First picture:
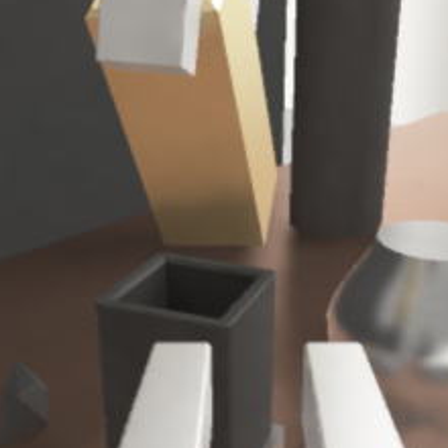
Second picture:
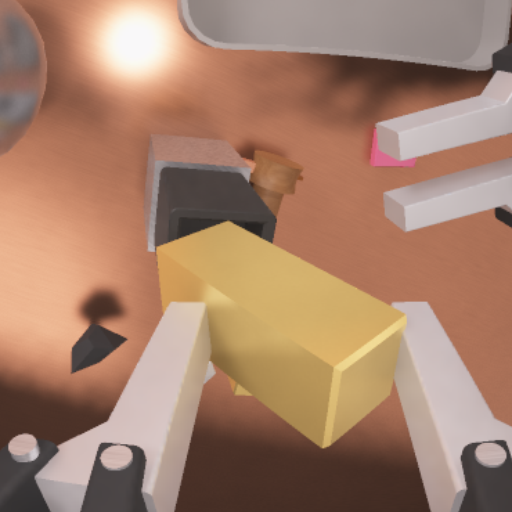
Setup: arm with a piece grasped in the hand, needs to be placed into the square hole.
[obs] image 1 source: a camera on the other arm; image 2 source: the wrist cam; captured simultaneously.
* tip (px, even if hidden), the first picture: (223, 211)
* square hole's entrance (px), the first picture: (189, 285)
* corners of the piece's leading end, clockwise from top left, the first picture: (189, 181), (272, 180), (260, 245), (171, 244)
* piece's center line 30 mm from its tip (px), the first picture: (197, 107)
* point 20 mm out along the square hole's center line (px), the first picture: (187, 201)
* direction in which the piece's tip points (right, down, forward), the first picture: [0.15, 0.64, 0.75]
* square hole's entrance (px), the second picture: (218, 261)
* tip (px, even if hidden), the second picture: (193, 269)
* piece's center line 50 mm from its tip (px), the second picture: (336, 364)
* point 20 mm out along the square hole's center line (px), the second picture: (231, 293)
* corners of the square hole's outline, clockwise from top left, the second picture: (182, 220), (264, 225), (252, 297), (174, 296)
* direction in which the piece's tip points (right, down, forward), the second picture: [-0.71, -0.37, 0.60]
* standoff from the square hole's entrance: 15.1 mm
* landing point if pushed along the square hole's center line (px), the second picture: (186, 247)
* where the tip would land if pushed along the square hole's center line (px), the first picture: (223, 271)

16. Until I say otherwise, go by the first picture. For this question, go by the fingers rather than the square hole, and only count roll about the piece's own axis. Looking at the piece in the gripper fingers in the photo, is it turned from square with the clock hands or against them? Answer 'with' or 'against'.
with

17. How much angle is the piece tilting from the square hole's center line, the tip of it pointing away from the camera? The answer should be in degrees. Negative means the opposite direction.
26

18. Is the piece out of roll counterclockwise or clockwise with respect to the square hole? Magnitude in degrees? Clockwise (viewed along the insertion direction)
counterclockwise, 10°

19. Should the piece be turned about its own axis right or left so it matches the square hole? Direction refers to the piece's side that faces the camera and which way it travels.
left

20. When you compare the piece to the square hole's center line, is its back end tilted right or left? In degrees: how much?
left, 10°

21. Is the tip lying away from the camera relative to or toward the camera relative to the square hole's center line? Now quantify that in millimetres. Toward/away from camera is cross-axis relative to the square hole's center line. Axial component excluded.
away, 7.6 mm

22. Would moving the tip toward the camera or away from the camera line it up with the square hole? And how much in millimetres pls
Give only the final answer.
toward, 7.6 mm

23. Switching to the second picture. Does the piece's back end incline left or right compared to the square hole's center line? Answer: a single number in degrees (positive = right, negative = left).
26

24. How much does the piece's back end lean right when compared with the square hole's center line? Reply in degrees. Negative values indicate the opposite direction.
26
